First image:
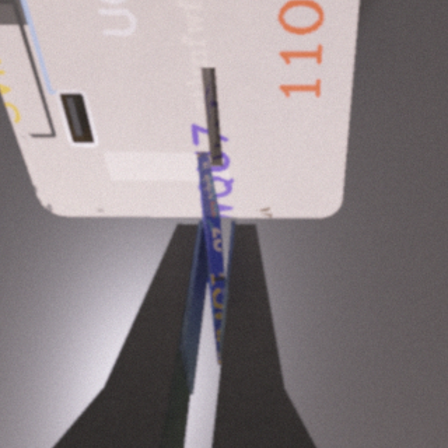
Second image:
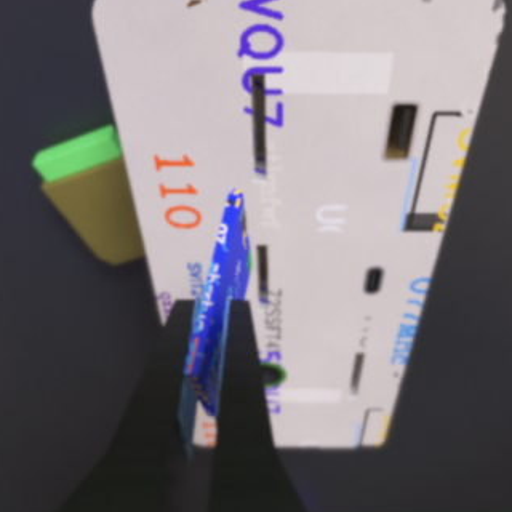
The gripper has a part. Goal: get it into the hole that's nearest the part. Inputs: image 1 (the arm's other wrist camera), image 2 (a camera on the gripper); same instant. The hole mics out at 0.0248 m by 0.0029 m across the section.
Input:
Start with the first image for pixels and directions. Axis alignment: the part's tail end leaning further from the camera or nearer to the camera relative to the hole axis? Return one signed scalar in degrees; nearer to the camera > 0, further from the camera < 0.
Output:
+20

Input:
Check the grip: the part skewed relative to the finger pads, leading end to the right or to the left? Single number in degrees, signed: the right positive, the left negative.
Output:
-10

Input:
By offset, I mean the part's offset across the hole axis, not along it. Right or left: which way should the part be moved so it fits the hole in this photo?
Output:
left
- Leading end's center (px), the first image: [207, 214]
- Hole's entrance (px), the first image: [212, 119]
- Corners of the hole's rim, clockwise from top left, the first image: [201, 67], [215, 67], [223, 166], [211, 166]
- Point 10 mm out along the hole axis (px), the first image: [208, 144]
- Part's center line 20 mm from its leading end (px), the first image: [213, 259]
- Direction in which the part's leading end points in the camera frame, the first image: [-0.15, -0.45, 0.88]
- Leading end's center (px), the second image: [242, 229]
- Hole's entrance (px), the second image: [259, 132]
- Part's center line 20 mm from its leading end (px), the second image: [218, 330]
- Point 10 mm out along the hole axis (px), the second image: [257, 158]
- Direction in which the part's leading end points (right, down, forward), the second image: [0.18, -0.92, 0.34]
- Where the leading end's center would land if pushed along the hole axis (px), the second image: [249, 130]
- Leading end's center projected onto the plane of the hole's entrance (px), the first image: [221, 121]
